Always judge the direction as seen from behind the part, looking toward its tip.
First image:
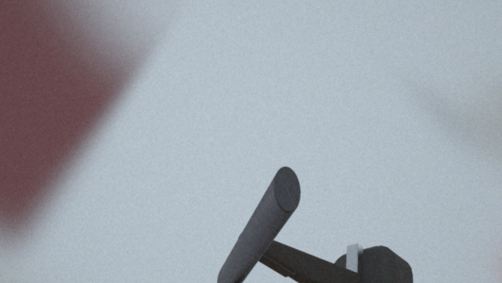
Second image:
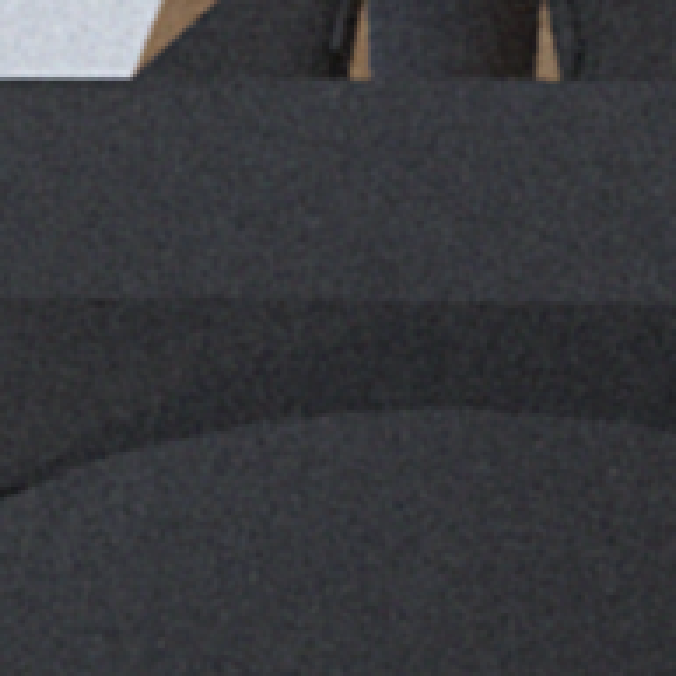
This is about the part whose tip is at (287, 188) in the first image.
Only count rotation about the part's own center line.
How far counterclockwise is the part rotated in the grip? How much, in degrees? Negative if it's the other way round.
-7

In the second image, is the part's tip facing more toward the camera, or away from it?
Away
